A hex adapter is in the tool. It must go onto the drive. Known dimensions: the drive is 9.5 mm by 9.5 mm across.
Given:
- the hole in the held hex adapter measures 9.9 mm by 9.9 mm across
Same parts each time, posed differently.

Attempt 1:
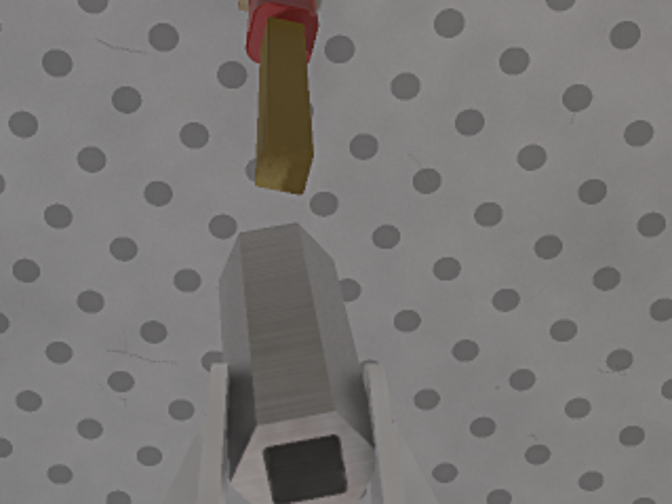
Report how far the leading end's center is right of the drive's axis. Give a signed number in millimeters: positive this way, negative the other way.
-1.6
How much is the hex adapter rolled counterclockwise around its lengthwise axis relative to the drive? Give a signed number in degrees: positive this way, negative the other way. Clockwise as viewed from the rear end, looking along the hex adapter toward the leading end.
21.7
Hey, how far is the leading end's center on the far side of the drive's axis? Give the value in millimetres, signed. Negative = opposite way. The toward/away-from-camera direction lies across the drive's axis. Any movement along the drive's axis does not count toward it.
7.0
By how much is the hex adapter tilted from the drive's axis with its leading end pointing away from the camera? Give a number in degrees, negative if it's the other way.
-0.9
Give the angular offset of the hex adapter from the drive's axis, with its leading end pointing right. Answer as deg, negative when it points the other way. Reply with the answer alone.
-4.9
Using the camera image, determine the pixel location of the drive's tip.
[284, 169]
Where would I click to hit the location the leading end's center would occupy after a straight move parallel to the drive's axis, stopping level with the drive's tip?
[276, 202]

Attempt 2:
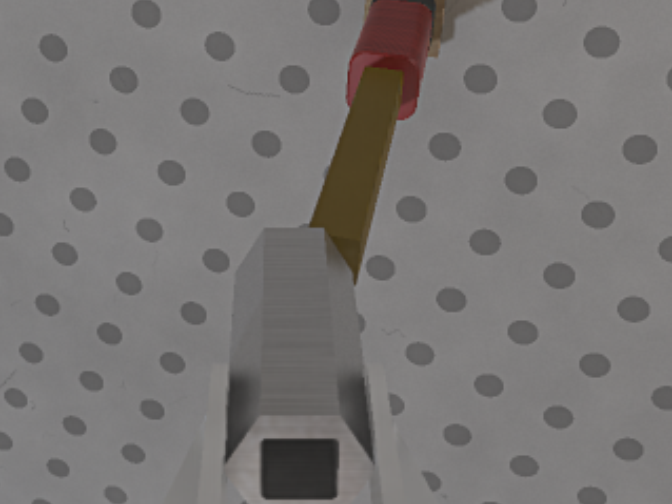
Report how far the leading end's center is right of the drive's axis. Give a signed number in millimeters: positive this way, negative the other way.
-5.4
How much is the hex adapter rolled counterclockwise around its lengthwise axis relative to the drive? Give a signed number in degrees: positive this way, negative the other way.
3.1
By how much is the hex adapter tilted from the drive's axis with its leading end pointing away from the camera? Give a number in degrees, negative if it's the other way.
5.3
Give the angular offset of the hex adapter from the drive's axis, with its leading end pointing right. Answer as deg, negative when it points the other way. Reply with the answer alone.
-11.8
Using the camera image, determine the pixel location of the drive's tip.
[331, 259]
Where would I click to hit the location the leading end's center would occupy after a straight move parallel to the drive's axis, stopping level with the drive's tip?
[299, 253]

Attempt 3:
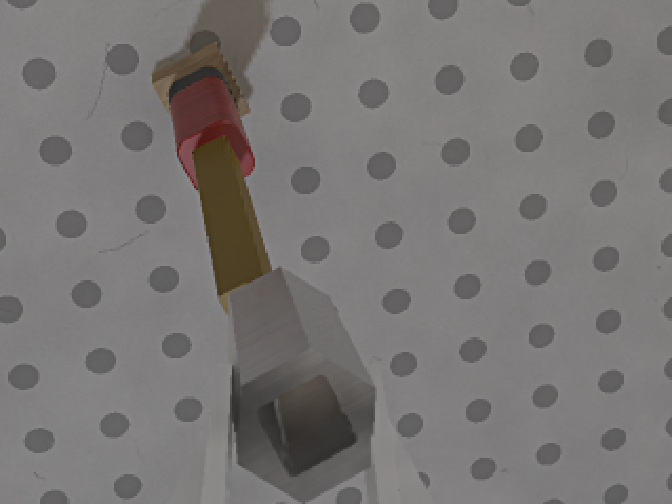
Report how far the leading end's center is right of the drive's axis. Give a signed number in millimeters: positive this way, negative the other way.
3.7
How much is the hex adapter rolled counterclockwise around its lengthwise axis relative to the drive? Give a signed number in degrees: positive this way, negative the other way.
0.0
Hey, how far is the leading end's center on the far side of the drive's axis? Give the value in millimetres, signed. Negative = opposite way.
-3.2
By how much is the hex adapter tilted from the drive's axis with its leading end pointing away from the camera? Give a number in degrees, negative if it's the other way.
15.6
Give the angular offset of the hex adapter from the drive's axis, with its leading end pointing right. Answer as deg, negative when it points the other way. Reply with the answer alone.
0.2
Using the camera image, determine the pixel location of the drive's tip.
[251, 305]
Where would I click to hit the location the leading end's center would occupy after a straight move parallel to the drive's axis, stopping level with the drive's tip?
[267, 285]

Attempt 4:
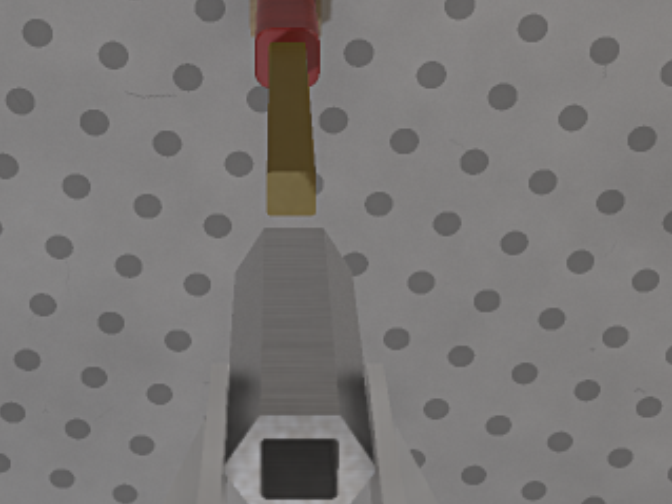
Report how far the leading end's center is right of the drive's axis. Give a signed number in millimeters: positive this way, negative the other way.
0.0
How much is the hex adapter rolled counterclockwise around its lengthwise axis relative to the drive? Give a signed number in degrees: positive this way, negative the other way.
0.0
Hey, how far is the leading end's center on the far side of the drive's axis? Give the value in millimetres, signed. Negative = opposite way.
0.0
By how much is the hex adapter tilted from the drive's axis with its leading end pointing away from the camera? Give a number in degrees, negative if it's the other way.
0.0
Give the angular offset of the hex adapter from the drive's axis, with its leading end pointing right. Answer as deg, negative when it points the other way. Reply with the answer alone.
0.0
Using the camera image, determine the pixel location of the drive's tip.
[291, 194]
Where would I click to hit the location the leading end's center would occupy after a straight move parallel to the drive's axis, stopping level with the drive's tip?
[291, 194]

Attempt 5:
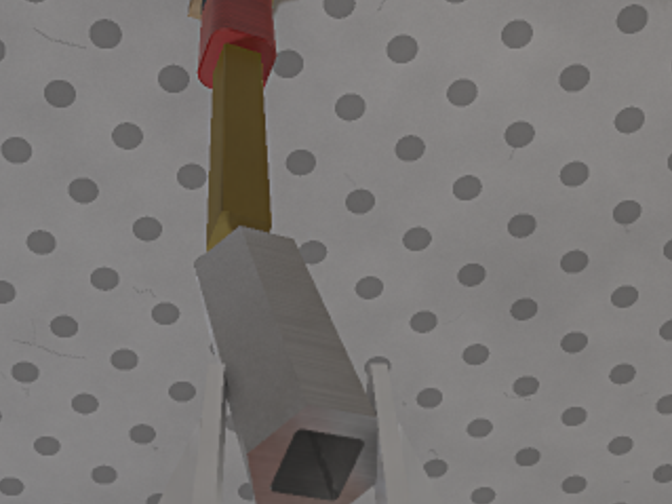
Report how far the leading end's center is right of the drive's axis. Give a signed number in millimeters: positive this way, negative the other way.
1.5
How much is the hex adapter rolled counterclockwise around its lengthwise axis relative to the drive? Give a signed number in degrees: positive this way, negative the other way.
-2.7
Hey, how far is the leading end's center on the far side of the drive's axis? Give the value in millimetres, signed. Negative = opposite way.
0.4
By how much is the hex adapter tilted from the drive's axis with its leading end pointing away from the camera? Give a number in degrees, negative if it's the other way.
4.2
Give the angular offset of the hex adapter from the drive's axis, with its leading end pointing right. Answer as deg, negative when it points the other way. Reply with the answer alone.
-10.6
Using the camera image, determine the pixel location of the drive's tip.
[238, 238]
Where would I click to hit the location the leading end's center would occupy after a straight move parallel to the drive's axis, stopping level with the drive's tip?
[247, 239]

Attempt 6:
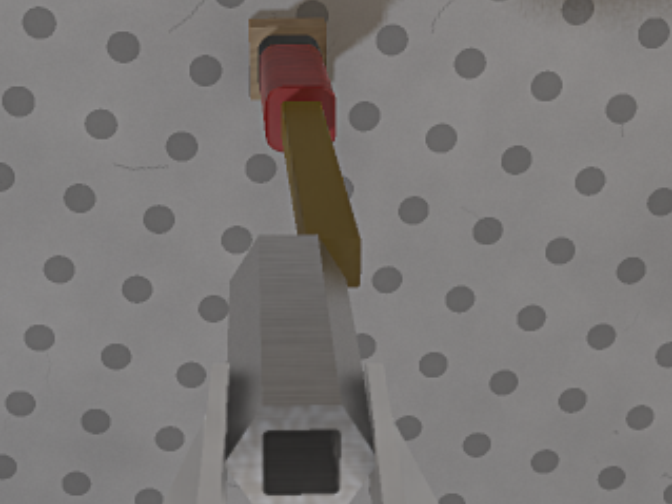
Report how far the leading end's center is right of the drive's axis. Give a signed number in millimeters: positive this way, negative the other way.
-8.1
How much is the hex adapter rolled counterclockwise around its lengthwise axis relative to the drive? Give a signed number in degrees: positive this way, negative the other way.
0.0
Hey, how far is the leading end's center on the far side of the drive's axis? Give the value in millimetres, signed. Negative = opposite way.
0.4
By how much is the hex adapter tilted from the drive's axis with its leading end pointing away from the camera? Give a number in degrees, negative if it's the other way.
-1.2
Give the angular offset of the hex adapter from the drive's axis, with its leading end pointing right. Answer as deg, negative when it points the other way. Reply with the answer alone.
1.7
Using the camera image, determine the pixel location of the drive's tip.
[333, 263]
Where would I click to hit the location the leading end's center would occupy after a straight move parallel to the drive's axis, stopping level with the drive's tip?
[287, 273]

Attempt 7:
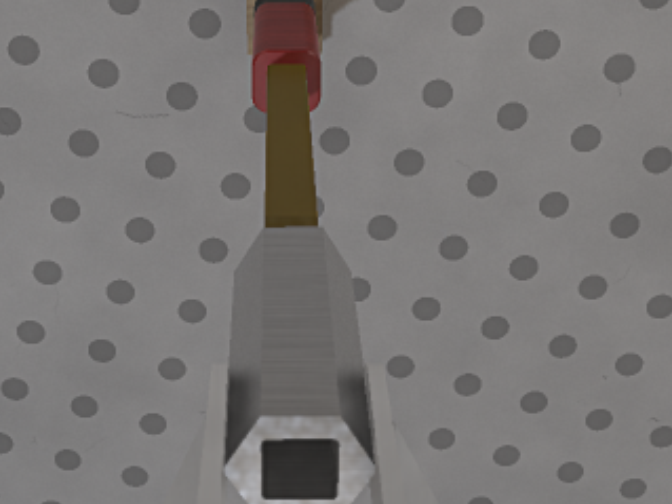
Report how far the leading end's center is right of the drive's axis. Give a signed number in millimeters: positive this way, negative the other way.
0.1
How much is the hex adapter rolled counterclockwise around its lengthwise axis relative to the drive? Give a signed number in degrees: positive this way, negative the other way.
0.0
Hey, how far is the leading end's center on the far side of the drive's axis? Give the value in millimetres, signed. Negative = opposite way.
-0.1
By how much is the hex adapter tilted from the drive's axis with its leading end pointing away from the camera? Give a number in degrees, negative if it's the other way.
-0.2
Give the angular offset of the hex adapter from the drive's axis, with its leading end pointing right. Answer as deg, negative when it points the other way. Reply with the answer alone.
-0.2
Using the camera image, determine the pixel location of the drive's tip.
[291, 239]
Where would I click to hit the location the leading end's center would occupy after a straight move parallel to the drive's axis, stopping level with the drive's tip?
[291, 238]

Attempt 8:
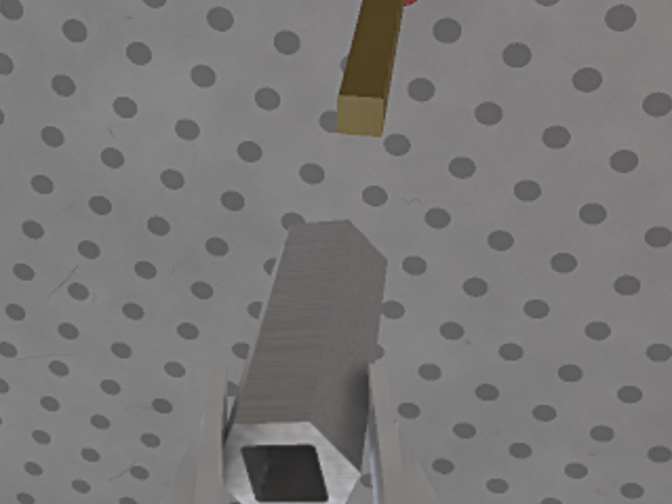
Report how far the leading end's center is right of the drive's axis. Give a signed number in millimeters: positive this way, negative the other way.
0.1
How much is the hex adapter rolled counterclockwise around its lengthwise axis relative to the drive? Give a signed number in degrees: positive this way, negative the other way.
11.6
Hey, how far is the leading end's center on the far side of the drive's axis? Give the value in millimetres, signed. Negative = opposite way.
0.0
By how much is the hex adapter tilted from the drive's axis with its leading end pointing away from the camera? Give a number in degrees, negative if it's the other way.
3.7
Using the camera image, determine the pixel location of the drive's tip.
[360, 116]
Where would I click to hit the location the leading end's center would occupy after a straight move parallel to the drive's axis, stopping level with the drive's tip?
[360, 116]
